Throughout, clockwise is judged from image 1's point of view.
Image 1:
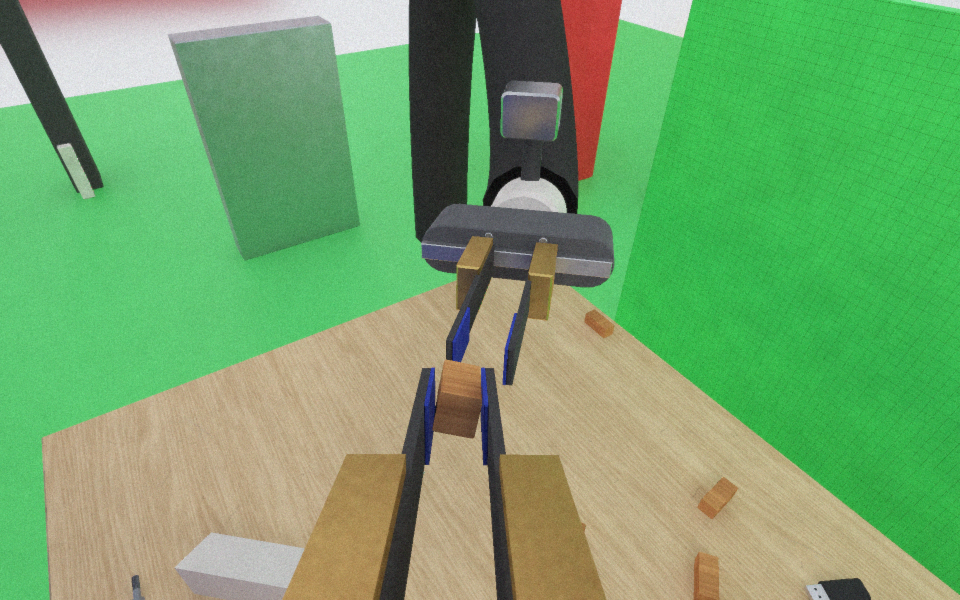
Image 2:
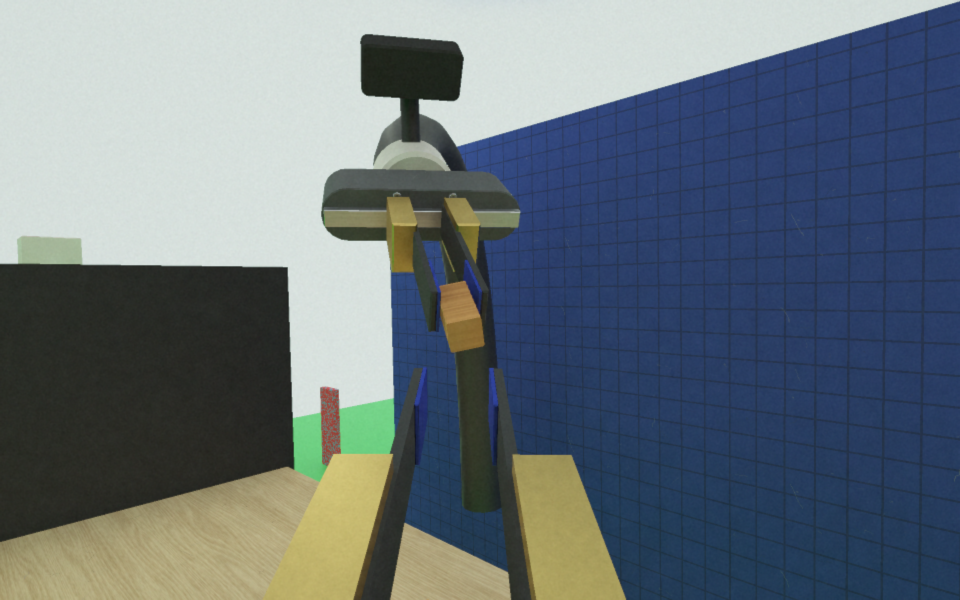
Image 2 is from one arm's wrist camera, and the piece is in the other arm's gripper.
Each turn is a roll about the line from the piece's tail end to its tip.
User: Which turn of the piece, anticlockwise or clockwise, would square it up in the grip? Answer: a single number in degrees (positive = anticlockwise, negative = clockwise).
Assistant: 11
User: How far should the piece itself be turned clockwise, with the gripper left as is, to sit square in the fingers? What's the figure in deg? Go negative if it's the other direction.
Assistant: -11
